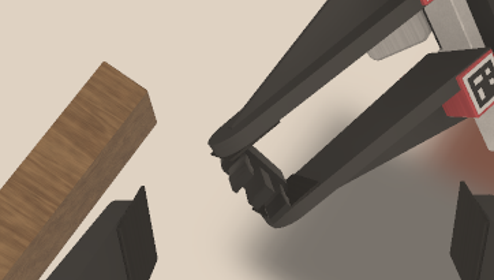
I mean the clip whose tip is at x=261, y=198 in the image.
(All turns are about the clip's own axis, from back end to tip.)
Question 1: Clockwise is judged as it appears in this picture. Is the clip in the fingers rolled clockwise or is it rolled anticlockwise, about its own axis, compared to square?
Anticlockwise
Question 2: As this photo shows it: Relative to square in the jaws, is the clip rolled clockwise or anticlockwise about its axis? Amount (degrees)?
Anticlockwise, 13 degrees
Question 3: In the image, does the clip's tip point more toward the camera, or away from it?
Toward
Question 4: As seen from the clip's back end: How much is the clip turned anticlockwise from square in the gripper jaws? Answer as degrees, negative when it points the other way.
-13
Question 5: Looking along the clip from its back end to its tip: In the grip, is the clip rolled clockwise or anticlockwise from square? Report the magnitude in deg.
Clockwise, 13 degrees
